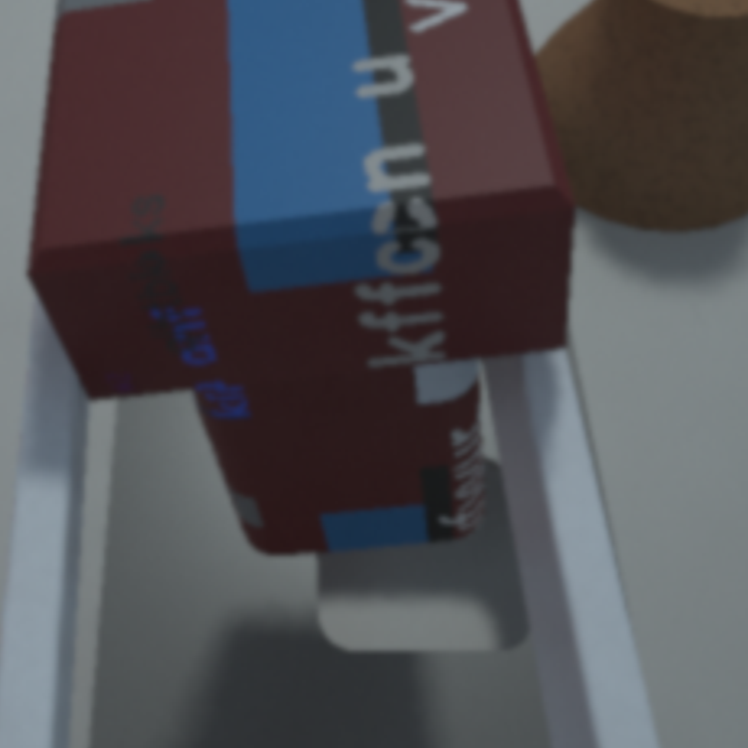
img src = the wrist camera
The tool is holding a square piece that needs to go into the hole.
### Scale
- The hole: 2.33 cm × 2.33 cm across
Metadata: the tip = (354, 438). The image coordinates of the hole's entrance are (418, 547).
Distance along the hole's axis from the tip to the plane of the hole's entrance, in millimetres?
28.5 mm
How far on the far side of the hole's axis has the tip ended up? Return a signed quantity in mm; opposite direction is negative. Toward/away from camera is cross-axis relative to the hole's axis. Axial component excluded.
-3.6
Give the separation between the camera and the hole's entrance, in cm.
14.6 cm
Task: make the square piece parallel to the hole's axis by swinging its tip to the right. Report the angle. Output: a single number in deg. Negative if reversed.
-8
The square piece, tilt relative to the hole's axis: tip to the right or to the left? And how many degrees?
right, 8°
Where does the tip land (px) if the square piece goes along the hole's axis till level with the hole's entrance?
(341, 562)
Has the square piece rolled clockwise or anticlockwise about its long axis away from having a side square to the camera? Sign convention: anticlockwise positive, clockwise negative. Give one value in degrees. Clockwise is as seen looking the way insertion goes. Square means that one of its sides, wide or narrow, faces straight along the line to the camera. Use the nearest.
-5
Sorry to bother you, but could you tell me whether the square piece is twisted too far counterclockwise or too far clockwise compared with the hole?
Counterclockwise
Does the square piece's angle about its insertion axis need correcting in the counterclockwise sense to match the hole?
No.
